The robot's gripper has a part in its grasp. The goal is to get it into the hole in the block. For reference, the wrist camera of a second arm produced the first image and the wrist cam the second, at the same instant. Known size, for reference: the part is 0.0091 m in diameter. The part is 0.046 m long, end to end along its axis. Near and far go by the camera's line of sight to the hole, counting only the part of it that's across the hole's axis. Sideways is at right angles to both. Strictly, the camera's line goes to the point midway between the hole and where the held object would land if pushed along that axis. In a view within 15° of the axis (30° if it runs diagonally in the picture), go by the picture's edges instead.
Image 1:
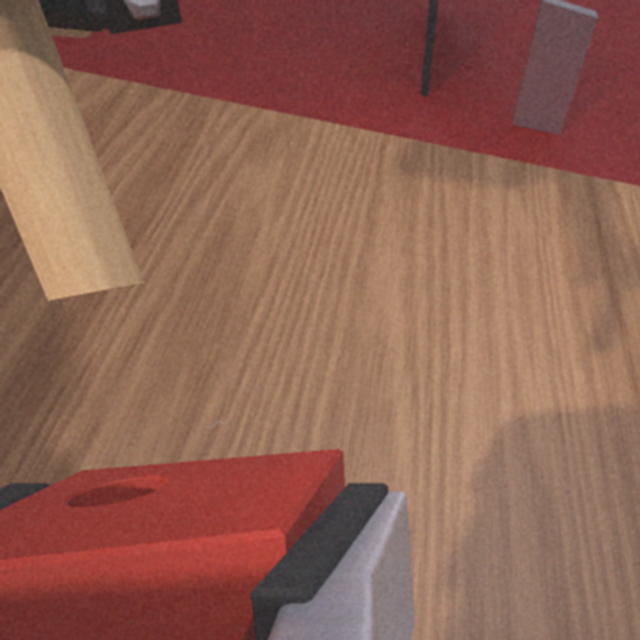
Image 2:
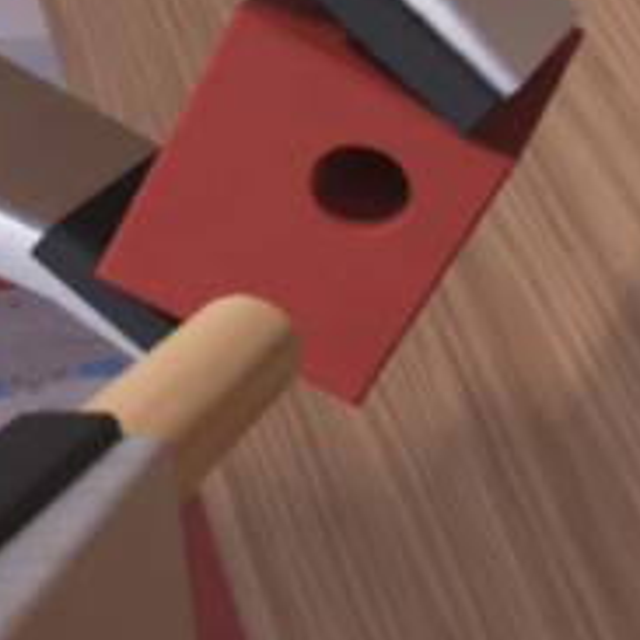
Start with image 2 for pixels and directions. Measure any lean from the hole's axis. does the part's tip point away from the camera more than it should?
yes
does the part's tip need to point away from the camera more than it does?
no
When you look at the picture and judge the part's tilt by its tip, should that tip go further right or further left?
The tip should go further left.
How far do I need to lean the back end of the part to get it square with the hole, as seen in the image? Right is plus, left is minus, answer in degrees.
7°
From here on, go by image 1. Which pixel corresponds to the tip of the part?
(98, 291)
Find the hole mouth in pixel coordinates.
(118, 490)
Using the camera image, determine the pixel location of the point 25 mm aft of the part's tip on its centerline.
(11, 73)
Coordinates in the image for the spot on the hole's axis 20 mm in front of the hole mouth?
(102, 334)
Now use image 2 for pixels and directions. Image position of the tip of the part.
(243, 350)
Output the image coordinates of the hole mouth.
(361, 189)
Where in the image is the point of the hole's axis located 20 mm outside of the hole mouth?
(273, 311)
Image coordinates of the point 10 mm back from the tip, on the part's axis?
(180, 409)
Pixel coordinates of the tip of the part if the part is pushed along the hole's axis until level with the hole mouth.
(360, 189)
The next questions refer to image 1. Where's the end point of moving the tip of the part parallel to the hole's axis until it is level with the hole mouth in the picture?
(118, 490)
